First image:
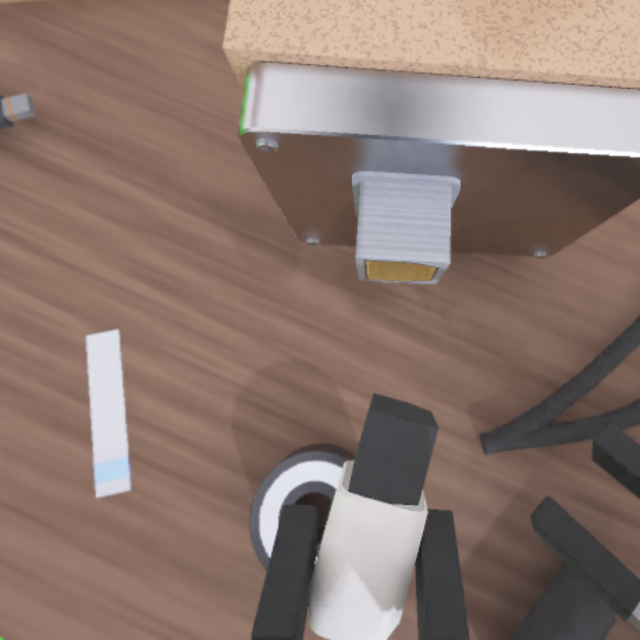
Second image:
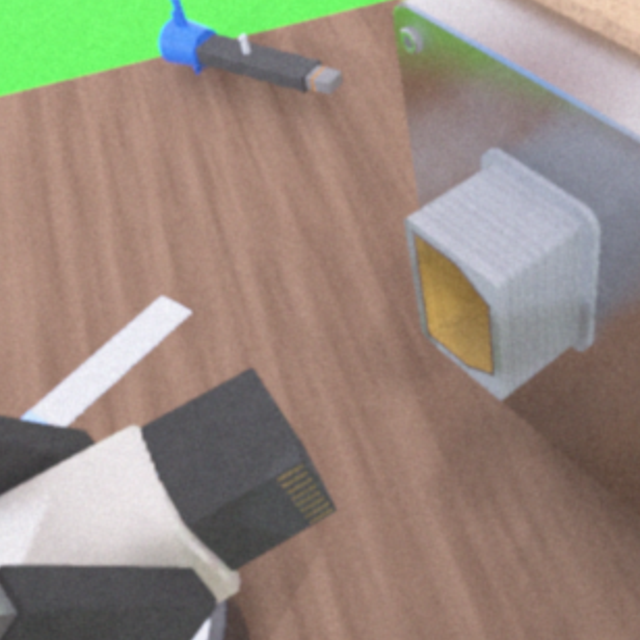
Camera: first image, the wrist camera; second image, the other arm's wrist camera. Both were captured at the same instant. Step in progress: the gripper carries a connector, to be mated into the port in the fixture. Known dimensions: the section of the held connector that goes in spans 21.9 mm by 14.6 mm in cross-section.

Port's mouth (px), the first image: [400, 272]
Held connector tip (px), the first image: [403, 409]
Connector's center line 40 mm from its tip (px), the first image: [352, 599]
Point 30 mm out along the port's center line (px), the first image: [393, 406]
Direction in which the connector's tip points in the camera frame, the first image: [0.27, -0.95, 0.14]
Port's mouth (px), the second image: [455, 312]
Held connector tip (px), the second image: [300, 446]
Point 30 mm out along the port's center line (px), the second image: [292, 429]
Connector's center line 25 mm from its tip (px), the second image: [128, 543]
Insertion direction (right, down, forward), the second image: [0.72, -0.54, 0.43]
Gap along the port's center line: 30.6 mm
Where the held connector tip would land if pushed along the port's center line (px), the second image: [466, 325]
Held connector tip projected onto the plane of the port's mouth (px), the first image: [409, 273]

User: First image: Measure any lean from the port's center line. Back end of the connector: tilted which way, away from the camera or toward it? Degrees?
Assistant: Away from the camera, 7°

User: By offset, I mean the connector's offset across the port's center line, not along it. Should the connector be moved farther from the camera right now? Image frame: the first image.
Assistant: No

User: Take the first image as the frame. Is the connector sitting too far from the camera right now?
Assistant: Yes

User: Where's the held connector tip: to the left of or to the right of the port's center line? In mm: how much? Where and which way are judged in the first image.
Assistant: Right, 2.3 mm

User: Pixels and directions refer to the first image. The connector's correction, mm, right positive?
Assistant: -2.3 mm

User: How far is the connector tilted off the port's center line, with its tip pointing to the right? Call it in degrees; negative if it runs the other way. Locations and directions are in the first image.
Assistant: 13

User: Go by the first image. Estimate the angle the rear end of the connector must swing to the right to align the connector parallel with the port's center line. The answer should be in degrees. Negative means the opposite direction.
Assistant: 13

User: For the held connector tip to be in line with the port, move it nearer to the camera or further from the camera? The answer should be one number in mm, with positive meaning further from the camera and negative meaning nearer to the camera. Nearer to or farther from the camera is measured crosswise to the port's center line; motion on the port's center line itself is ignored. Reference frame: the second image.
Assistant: 0.5

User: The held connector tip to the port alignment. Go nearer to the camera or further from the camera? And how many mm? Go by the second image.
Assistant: Further, 0.5 mm
